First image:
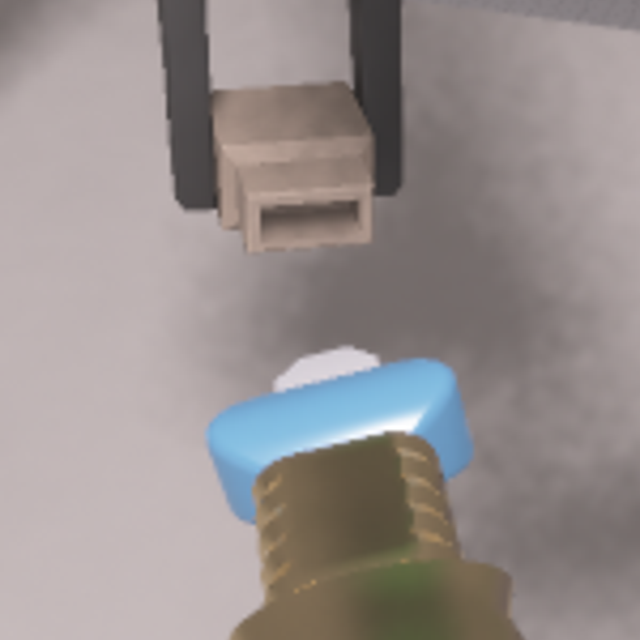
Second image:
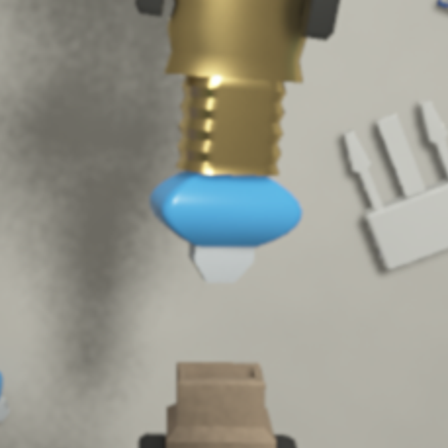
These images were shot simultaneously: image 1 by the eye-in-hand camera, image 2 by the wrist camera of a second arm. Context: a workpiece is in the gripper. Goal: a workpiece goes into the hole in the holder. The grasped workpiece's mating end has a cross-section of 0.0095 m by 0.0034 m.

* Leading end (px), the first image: (326, 359)
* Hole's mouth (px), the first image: (310, 220)
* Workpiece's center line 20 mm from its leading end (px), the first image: (351, 509)
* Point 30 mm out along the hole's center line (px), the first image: (372, 392)
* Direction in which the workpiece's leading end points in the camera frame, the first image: [-0.05, -0.46, 0.89]
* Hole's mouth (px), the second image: (219, 371)
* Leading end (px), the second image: (219, 281)
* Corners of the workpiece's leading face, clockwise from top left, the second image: (203, 279), (230, 280), (234, 282), (206, 282)
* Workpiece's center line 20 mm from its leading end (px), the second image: (228, 153)
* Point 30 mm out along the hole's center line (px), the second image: (223, 170)
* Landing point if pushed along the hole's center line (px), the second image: (217, 344)
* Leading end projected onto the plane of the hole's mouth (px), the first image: (307, 302)
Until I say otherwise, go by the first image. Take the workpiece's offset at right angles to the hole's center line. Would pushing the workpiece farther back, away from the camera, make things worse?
Yes
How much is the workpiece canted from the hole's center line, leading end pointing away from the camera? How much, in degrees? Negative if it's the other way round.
-4
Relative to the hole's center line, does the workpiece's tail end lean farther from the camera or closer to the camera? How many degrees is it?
4 degrees farther
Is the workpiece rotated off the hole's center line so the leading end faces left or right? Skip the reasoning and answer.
Right
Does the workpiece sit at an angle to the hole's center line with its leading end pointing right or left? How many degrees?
5 degrees right
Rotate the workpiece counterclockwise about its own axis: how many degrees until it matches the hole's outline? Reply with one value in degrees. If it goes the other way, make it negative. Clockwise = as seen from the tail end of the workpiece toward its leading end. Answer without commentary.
-14
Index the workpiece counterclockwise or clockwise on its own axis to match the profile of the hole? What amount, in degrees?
14 degrees clockwise
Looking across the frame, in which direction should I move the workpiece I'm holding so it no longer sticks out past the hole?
To the right.
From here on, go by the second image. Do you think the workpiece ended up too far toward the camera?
No
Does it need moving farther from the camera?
No.
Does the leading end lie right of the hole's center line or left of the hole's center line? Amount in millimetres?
0.3 mm left
